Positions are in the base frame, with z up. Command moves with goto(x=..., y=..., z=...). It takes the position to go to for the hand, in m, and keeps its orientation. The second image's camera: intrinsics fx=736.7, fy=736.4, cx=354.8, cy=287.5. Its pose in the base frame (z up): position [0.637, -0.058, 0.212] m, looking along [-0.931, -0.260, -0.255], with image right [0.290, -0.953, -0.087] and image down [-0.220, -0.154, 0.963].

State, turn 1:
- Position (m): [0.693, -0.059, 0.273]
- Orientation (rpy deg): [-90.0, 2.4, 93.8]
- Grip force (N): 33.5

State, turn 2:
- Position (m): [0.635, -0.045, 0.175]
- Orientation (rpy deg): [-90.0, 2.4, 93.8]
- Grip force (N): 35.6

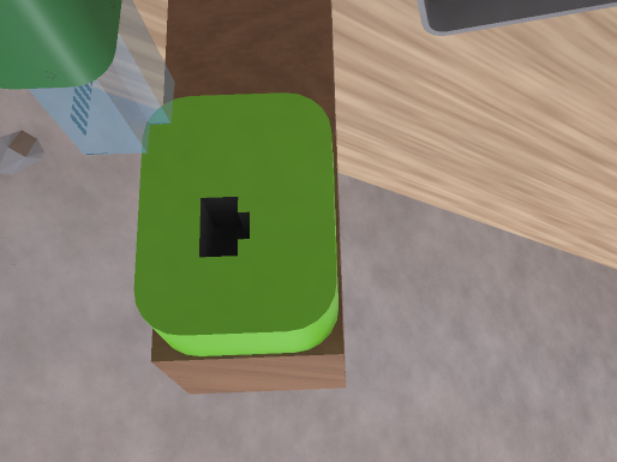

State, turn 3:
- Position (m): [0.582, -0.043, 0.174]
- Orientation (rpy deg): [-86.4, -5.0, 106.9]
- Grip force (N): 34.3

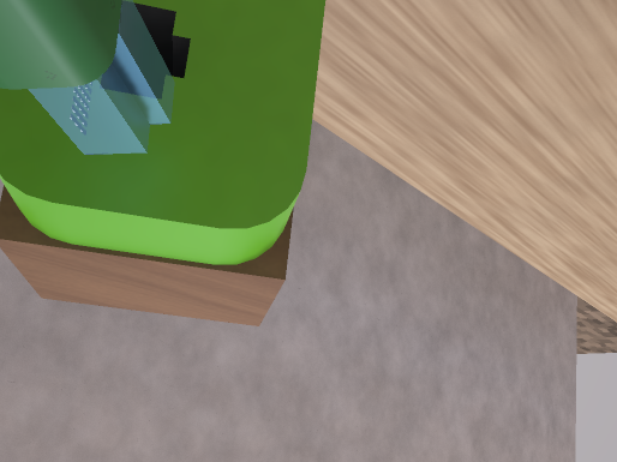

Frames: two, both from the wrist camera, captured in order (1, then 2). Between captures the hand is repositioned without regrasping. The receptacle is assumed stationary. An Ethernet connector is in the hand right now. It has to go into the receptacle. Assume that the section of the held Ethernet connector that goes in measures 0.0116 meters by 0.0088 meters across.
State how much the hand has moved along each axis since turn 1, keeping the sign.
[-0.111, 0.016, -0.099]
